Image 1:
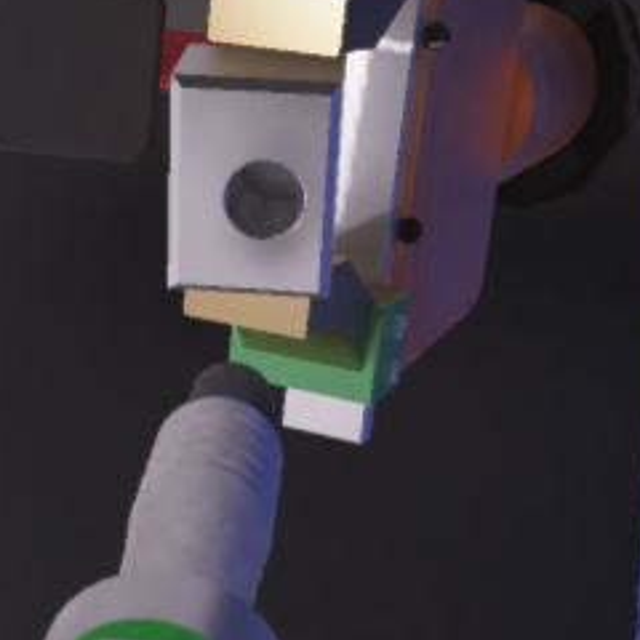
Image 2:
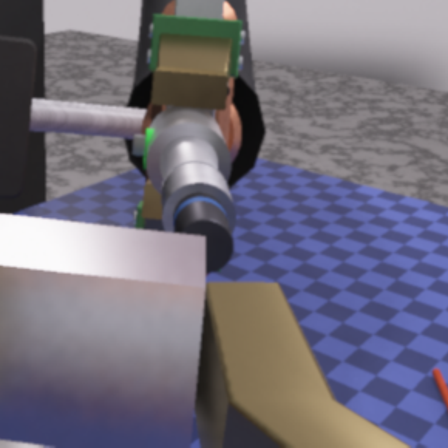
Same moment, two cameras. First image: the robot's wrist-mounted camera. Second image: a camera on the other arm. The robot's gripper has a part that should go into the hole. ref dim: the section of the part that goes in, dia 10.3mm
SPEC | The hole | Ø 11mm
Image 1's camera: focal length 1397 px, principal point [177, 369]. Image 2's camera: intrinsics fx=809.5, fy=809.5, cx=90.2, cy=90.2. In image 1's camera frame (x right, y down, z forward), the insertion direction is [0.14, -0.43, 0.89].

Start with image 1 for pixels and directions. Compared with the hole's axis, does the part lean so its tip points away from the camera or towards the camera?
Away
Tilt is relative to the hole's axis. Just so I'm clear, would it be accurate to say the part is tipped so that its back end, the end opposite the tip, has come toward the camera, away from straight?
Yes
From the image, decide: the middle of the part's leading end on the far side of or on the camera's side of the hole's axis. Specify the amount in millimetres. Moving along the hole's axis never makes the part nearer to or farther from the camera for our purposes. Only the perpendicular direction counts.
Far side, 16 mm
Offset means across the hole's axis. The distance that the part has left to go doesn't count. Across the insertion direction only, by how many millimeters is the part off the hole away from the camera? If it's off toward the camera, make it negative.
+16 mm
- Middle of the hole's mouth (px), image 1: [264, 200]
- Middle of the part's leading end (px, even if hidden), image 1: [232, 399]
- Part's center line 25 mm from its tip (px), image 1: [210, 491]
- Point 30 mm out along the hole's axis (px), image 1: [241, 283]
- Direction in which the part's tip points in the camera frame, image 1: [0.13, -0.37, 0.92]
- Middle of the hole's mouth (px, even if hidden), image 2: [94, 310]
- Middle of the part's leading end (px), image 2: [205, 246]
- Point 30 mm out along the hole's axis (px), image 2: [116, 239]
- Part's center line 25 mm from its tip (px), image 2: [196, 205]
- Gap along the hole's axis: 29 mm
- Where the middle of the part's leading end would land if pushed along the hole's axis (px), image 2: [205, 319]
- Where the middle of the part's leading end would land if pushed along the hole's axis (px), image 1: [254, 305]
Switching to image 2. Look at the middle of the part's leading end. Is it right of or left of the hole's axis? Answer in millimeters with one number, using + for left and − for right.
-16
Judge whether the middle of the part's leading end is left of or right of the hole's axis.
Right
